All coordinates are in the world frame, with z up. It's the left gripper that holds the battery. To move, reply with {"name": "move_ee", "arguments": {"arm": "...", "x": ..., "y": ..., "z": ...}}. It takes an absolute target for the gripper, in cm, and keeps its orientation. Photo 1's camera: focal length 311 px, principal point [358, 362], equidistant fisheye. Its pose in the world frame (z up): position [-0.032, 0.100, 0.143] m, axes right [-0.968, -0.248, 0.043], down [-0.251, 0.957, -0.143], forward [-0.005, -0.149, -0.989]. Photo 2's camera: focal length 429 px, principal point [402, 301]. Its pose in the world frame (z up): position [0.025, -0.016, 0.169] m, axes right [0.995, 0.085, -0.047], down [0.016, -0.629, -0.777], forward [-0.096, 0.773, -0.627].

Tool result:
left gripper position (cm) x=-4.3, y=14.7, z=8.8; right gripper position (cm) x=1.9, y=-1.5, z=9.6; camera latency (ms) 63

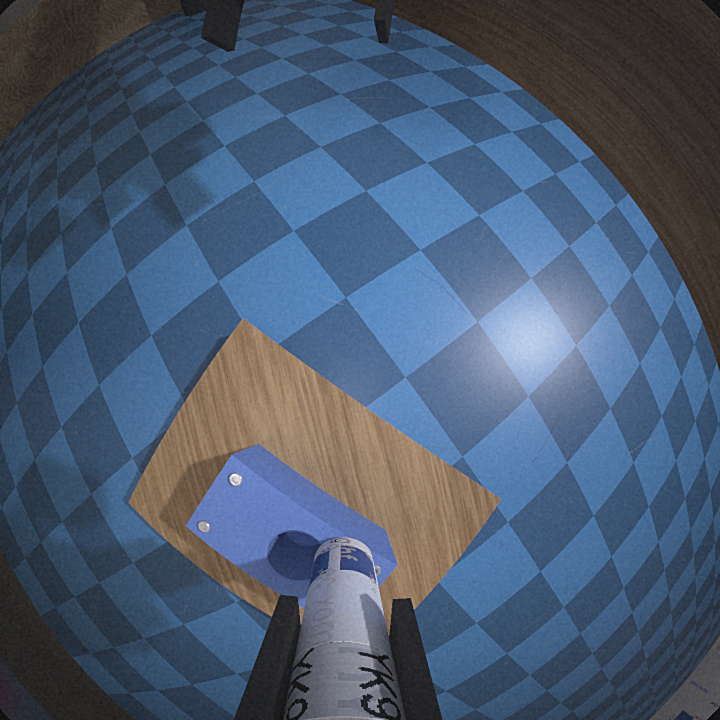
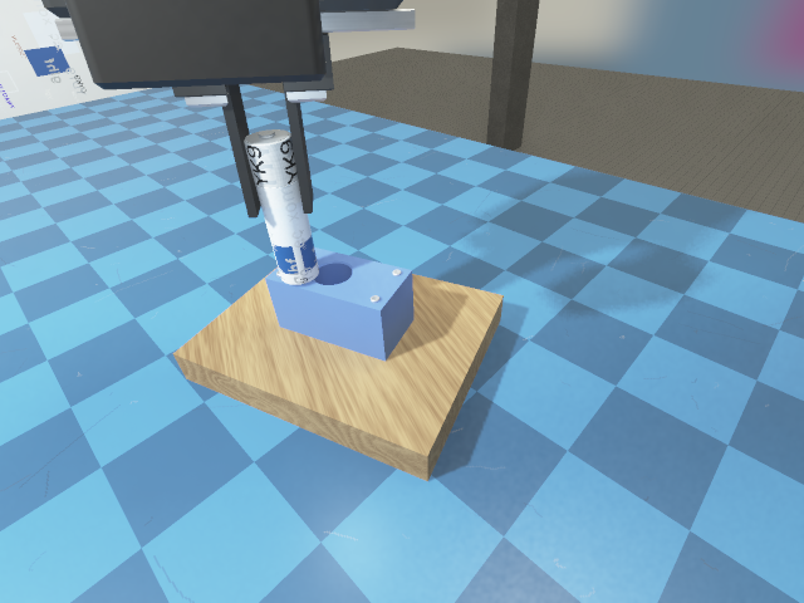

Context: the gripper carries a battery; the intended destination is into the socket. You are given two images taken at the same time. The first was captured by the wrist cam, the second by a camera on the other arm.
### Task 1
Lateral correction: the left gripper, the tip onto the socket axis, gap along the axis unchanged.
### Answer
{"name": "move_ee", "arguments": {"arm": "left", "x": -2.8, "y": 15.1, "z": 8.8}}
